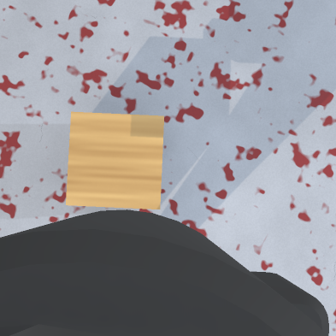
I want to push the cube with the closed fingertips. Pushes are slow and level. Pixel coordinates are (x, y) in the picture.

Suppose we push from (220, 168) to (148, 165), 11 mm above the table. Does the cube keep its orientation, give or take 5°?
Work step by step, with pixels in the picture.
In the picture, it goes mostly left.
The center of mass is at (118, 163).
The push's line passes through the center of mass.
Pushing left, through the center of mass, slides it with almost no turn.
Answer: Yes.
